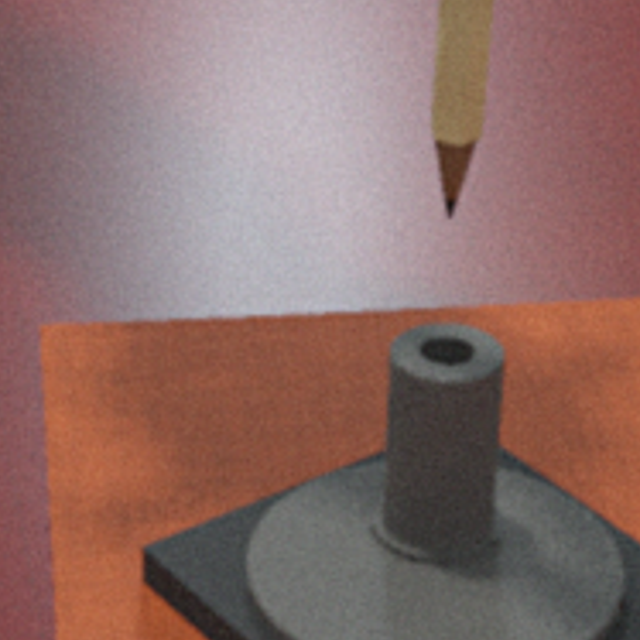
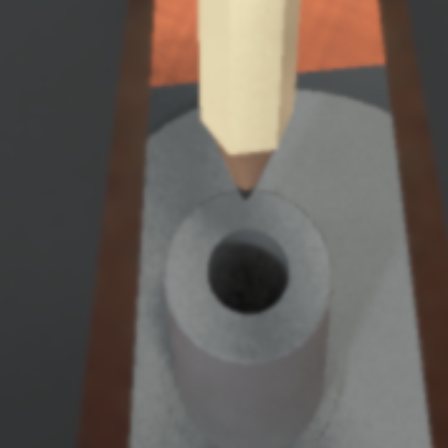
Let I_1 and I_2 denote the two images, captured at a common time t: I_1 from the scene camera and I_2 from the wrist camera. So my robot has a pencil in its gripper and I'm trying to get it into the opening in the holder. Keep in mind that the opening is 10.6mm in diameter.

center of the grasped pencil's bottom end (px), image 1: [449, 216]
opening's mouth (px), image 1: [447, 350]
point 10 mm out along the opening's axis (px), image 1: [450, 304]
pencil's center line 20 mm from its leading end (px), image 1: [457, 120]
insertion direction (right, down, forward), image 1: [-0.05, 0.88, 0.47]
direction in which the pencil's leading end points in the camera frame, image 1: [-0.06, 0.85, 0.53]
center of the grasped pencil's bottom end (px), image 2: [245, 196]
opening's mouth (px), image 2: [248, 271]
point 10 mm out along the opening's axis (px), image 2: [247, 239]
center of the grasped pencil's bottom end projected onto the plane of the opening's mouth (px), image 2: [248, 287]
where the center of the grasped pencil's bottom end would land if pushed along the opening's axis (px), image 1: [441, 345]
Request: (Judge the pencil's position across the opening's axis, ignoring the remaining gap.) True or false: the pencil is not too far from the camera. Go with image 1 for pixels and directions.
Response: False
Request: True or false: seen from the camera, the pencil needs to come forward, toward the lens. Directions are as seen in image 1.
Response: True
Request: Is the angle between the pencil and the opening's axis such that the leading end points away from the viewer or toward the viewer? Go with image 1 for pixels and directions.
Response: away
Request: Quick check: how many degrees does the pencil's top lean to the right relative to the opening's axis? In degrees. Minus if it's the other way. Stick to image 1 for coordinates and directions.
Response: 1
